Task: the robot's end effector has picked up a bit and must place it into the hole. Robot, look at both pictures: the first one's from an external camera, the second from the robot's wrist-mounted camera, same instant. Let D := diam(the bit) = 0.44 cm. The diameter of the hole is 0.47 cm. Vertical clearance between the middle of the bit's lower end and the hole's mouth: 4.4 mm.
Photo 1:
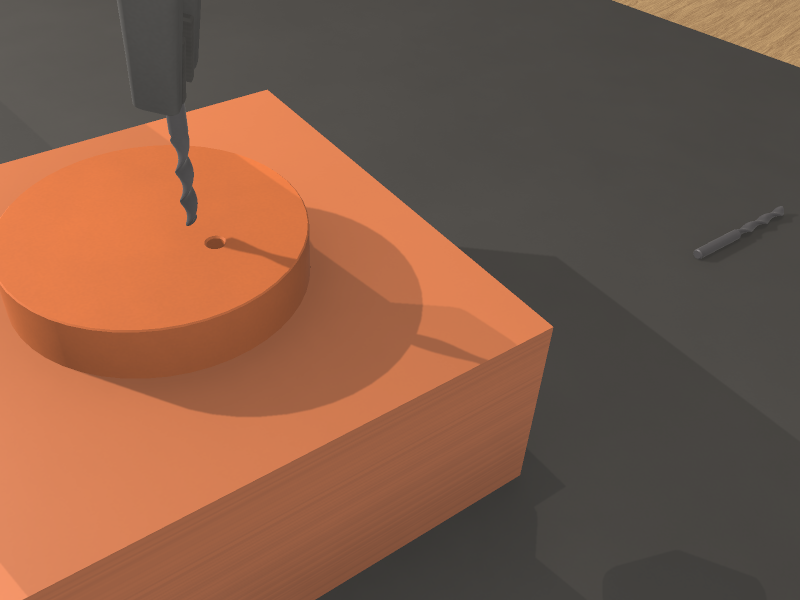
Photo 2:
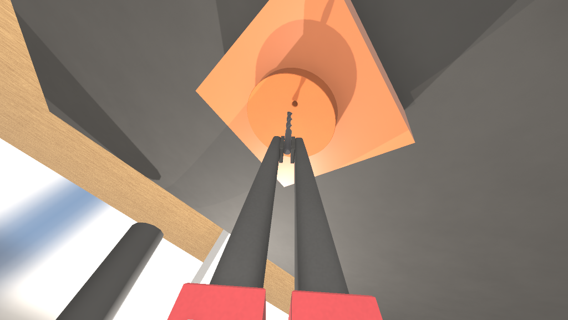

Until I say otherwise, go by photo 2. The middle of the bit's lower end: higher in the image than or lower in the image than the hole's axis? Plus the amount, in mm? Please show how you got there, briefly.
Leading end at (289, 113), hole at (294, 103)
Gap along the axis ≈ 4.4 mm
Pushed straight in, it lands at (291, 110)
Its miss has a component of 7.3 px down in the image
Scale that way ≈ 1.12 px/mm
Offset = 7.3 / 1.12 = 6.5 mm
Final answer: lower, 6.5 mm

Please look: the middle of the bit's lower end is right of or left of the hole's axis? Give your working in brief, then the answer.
Leading end at (289, 113), hole at (294, 103)
Gap along the axis ≈ 4.4 mm
Pushed straight in, it lands at (291, 110)
Its miss has a component of 3.2 px left
Scale that way ≈ 1.16 px/mm
Offset = 3.2 / 1.16 = 2.8 mm
Final answer: left

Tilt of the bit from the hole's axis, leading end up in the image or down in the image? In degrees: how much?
down, 4°

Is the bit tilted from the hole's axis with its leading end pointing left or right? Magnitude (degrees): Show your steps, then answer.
Leading end at (289, 113)
50 mm back along its center line: (287, 144)
If it were straight, that would be at (267, 147)
The difference has a component of 19.6 px right
At about 1.51 px/mm, that's 19.6 / 1.51 = 13.0 mm
Its back end leans asin(13.0 / 50) = 15° that way, so its leading end points left
Final answer: left, 15°
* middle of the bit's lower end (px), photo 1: (191, 220)
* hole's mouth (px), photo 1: (215, 242)
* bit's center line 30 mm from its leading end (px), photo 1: (179, 139)
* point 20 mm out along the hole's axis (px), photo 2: (287, 114)
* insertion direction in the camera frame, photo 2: [0.31, -0.62, 0.72]
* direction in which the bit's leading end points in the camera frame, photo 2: [0.05, -0.59, 0.81]
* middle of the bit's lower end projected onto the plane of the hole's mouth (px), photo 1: (193, 233)
